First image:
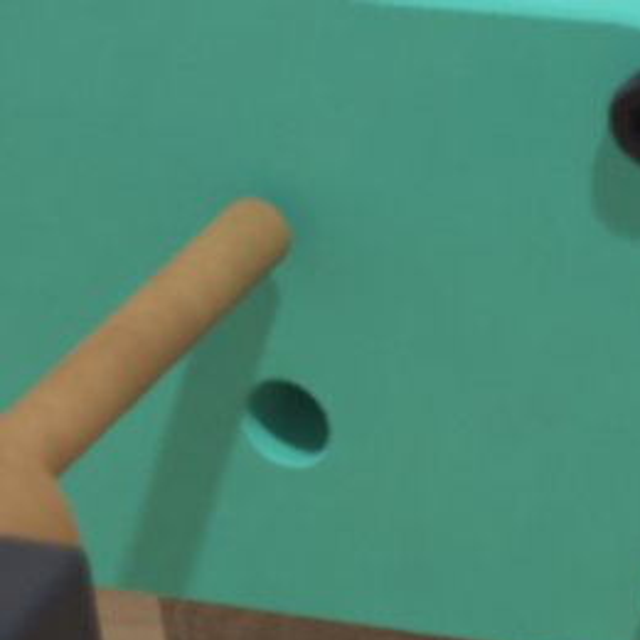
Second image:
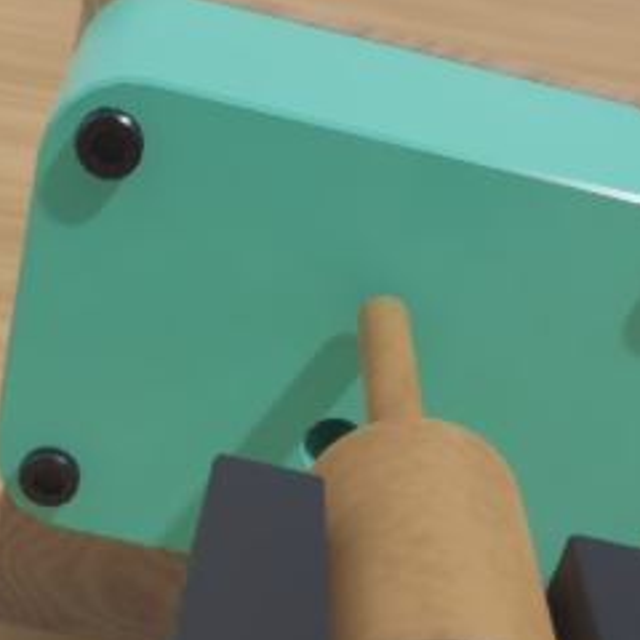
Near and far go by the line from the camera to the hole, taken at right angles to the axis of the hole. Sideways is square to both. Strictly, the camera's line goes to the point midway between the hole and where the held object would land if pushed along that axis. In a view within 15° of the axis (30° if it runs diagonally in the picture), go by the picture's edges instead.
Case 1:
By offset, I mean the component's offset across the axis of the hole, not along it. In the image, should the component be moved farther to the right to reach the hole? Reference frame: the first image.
Yes
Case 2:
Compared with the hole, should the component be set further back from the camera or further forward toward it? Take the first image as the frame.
Further back
